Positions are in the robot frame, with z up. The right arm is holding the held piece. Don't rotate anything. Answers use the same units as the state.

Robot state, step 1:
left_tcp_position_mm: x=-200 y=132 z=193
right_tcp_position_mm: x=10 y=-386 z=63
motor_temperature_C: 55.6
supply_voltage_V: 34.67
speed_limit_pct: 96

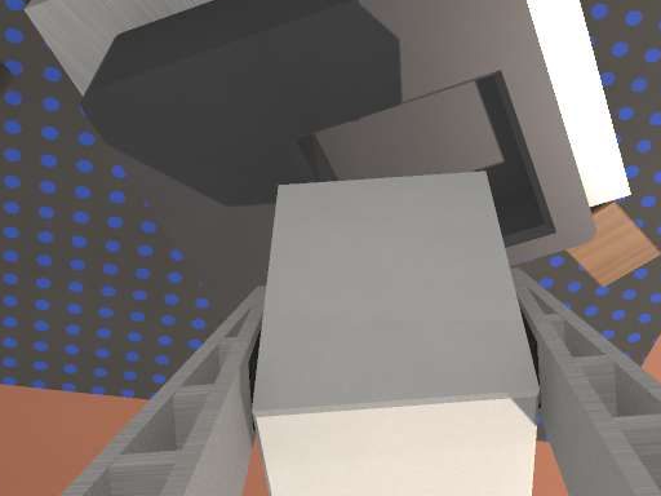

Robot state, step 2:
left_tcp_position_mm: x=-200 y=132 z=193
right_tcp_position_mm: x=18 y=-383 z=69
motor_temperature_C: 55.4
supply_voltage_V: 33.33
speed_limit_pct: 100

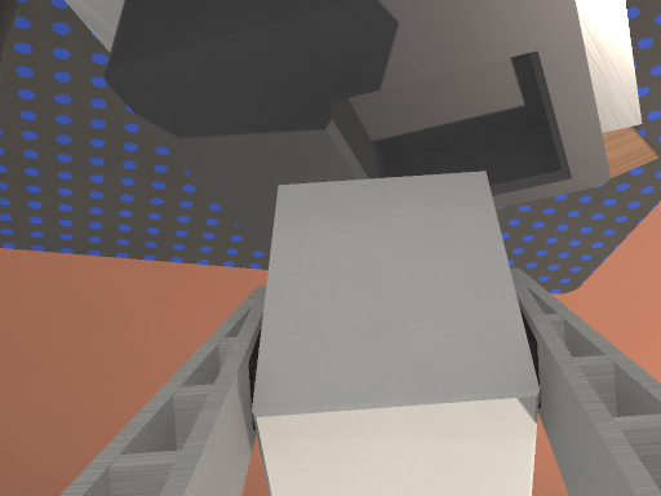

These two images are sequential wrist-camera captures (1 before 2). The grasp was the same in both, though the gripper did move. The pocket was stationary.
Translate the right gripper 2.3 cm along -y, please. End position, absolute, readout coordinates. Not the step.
x=18 y=-406 z=69

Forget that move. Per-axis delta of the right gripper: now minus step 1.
x=8 y=3 z=6
